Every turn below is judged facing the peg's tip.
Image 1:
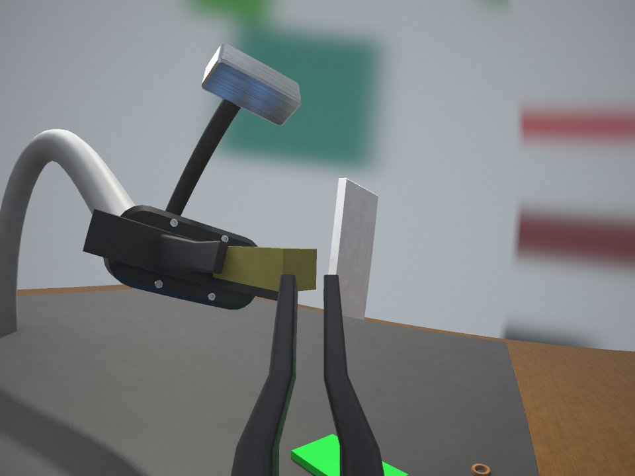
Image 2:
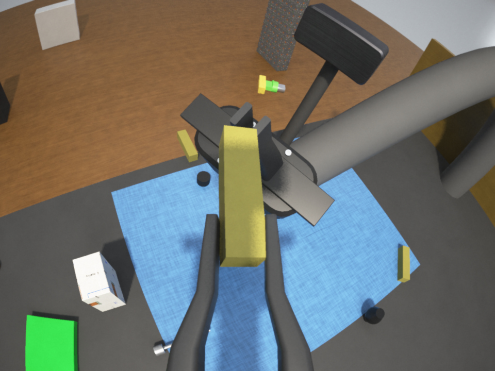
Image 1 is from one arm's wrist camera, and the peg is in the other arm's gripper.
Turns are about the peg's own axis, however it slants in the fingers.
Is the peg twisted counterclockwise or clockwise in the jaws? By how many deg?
counterclockwise, 14°
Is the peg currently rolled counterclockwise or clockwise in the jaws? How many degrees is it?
counterclockwise, 14°
